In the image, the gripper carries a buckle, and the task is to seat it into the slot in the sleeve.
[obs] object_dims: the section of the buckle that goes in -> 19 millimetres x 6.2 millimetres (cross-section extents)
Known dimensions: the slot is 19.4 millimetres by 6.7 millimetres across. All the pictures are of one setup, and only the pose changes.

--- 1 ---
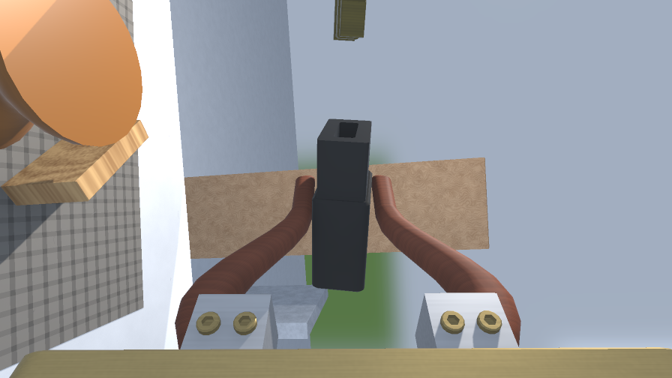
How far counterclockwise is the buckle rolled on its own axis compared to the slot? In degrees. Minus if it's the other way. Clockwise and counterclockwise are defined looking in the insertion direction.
12.5

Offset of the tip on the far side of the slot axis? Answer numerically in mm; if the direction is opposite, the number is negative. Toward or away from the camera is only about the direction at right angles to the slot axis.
-8

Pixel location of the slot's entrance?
[346, 129]

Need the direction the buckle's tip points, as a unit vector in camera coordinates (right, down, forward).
[-0.04, 0.95, 0.31]

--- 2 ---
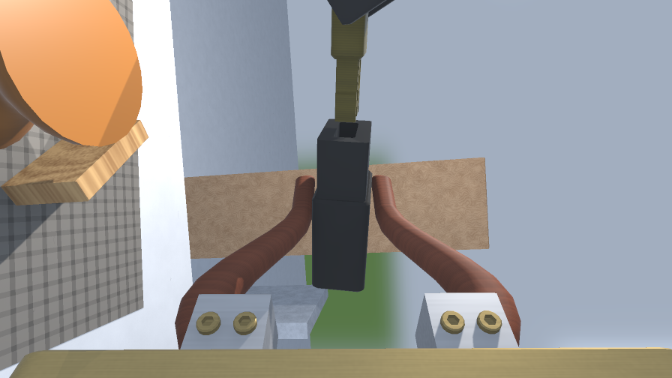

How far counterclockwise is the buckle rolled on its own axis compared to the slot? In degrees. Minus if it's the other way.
0.0

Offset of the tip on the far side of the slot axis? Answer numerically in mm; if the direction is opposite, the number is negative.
0

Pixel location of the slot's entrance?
[346, 129]

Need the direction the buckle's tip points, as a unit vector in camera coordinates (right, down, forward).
[-0.03, 0.92, 0.40]

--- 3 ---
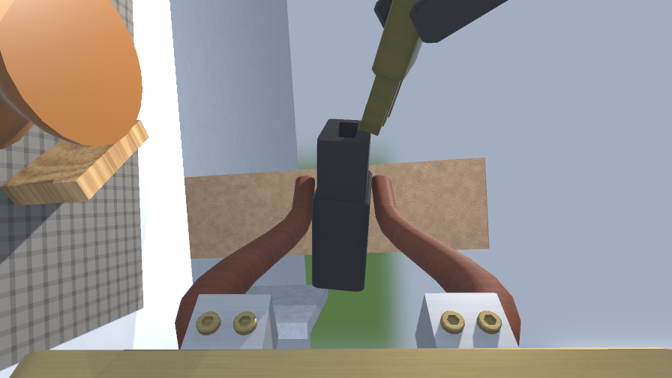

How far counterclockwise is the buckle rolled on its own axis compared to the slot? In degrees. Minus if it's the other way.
-11.7

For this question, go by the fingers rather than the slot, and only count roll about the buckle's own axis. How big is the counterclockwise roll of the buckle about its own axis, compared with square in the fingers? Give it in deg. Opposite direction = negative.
-29.9

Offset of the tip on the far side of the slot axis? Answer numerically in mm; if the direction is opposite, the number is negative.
0

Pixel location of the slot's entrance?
[346, 129]

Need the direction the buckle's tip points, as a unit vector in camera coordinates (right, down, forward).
[-0.24, 0.76, 0.60]

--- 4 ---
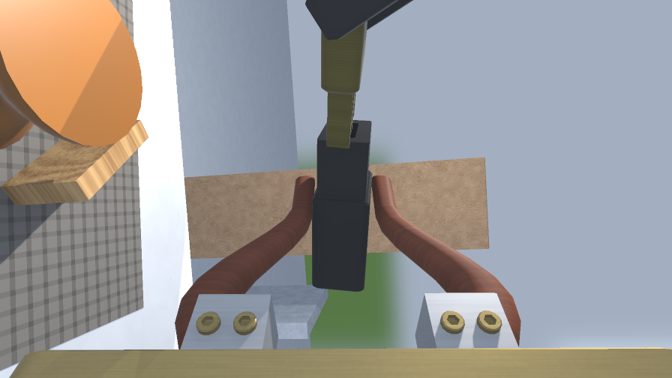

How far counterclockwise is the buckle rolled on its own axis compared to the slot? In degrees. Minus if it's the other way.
0.3

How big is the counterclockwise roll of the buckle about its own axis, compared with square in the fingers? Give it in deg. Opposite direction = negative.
4.2

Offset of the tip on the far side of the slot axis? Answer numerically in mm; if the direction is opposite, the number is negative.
-13

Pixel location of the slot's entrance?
[346, 129]

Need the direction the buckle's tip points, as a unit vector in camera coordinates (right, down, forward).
[-0.03, 0.70, 0.71]

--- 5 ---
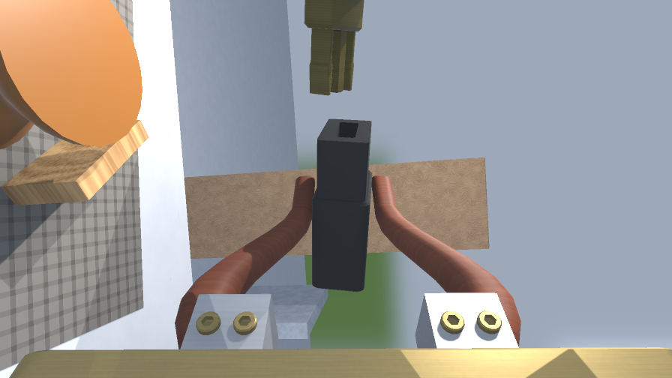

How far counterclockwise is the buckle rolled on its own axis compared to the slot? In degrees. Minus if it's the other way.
-20.3

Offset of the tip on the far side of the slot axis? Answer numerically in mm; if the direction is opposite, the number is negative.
0

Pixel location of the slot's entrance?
[346, 129]

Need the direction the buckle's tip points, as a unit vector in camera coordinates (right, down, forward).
[-0.06, 0.93, 0.37]

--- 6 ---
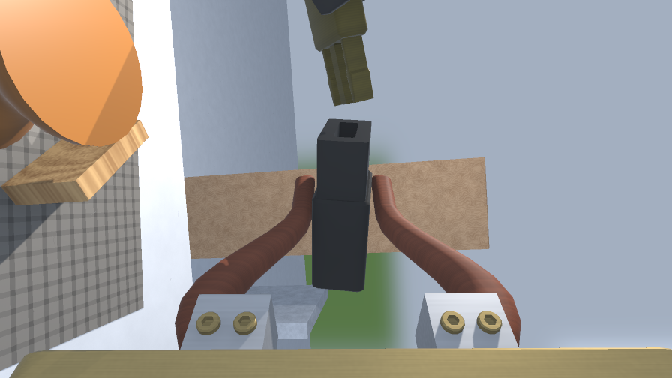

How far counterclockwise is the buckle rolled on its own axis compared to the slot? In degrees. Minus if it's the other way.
30.4

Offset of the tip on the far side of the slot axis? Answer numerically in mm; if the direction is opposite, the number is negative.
-1

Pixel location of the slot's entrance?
[346, 129]

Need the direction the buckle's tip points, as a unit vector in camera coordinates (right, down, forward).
[0.22, 0.95, 0.23]
